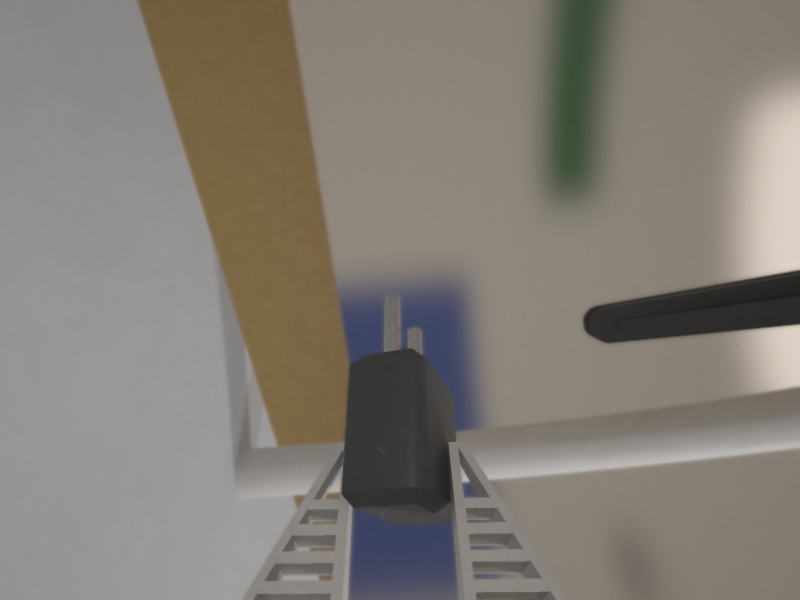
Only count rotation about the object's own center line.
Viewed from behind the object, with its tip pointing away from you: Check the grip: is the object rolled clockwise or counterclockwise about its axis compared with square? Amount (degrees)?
counterclockwise, 19 degrees
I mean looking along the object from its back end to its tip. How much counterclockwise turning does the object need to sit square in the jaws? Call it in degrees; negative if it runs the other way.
-19
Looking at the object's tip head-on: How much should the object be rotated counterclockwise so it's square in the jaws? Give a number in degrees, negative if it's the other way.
19
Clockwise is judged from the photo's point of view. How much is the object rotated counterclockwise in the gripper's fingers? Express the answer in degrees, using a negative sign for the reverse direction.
19
